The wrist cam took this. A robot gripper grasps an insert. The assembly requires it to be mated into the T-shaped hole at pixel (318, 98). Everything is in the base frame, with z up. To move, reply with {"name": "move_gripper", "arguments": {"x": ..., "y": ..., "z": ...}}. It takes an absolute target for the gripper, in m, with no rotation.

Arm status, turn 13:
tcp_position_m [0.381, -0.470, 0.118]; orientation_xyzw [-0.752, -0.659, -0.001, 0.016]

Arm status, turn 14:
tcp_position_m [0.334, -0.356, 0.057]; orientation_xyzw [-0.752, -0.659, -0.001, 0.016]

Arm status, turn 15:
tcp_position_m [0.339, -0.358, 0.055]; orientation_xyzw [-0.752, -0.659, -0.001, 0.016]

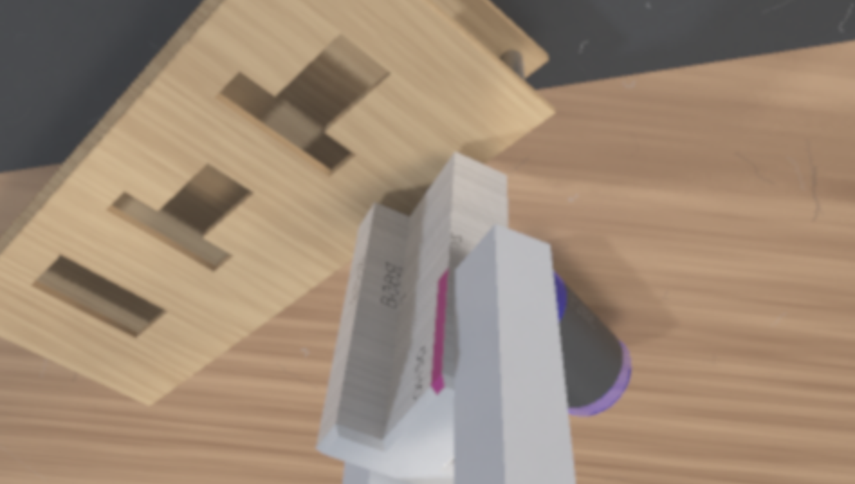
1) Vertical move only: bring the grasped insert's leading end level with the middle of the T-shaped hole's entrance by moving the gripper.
{"name": "move_gripper", "arguments": {"x": 0.339, "y": -0.358, "z": 0.053}}

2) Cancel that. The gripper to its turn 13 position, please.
{"name": "move_gripper", "arguments": {"x": 0.381, "y": -0.470, "z": 0.118}}
